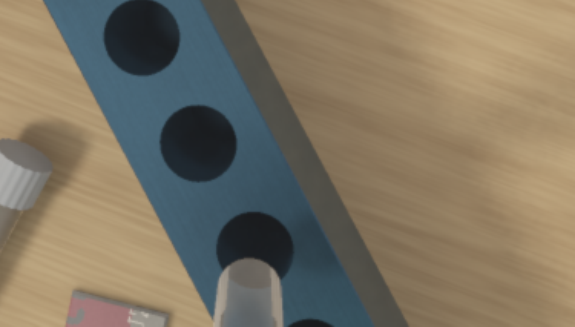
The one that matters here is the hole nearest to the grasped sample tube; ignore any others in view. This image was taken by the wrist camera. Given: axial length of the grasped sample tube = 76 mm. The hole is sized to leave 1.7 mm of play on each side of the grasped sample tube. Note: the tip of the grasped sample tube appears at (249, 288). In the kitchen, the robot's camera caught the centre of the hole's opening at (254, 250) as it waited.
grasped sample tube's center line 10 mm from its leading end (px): (248, 311)
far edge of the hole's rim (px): (243, 286)
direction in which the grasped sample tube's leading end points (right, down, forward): [0.00, -0.04, 1.00]
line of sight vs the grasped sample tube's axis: 21 degrees
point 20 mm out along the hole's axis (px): (241, 290)
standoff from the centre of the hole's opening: 12 mm
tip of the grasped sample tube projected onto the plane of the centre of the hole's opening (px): (256, 264)
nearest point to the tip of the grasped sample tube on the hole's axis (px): (247, 272)
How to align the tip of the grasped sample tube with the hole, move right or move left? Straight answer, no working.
left
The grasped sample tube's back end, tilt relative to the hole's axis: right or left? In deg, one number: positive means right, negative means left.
6
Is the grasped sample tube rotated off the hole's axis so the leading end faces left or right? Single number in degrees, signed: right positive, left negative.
-6
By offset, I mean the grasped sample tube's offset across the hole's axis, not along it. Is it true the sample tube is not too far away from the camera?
No
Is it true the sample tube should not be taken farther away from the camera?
Yes
